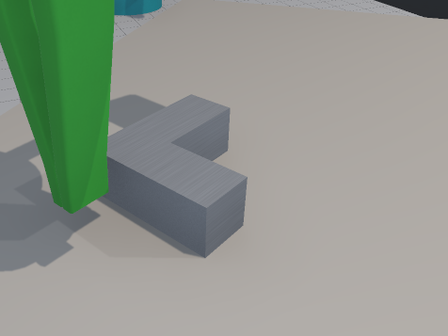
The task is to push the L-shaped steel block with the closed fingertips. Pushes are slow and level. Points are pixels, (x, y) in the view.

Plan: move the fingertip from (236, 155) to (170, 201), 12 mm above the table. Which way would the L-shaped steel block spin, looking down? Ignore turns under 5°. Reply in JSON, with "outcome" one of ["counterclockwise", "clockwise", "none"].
{"outcome": "clockwise"}
